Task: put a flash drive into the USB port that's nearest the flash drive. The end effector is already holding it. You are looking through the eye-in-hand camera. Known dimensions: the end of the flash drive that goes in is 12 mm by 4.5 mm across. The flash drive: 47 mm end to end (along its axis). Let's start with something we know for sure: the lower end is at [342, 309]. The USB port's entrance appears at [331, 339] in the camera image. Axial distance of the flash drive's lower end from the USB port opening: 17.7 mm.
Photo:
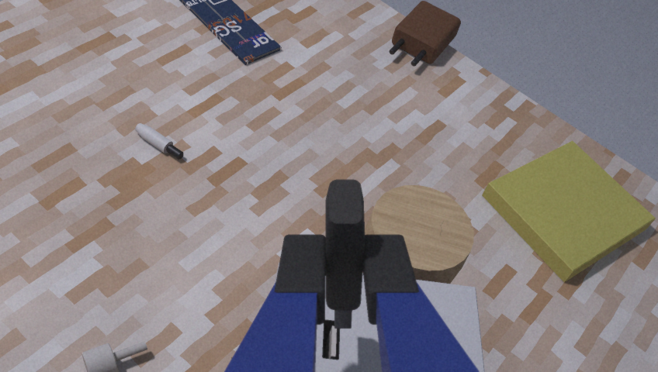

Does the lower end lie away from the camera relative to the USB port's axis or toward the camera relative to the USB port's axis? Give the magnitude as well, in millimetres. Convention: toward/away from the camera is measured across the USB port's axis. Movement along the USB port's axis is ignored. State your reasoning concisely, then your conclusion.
Lower end at [342, 309], USB port at [331, 339]
Gap along the axis ≈ 17.7 mm
Pushed straight in, it lands at [331, 339]
Its miss has a component of 0.2 px toward the camera
Scale that way ≈ 3.09 px/mm
Offset = 0.2 / 3.09 = 0.1 mm
Answer: Toward, 0.1 mm
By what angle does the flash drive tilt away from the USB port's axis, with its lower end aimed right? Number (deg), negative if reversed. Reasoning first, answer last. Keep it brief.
Lower end at [342, 309]
30 mm back along its center line: [344, 245]
If it were straight, that would be at [366, 246]
The difference has a component of 21.0 px left
At about 4.22 px/mm, that's 21.0 / 4.22 = 5.0 mm
Its upper end leans asin(5.0 / 30) = 10° that way, so its lower end points right
Answer: 10
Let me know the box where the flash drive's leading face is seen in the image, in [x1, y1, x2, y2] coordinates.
[334, 290, 351, 329]
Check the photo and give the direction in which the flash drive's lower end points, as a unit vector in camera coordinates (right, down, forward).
[0.00, 0.64, 0.77]
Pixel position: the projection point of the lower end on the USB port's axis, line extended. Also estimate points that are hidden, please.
[342, 309]
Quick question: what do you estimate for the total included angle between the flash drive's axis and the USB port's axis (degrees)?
10°
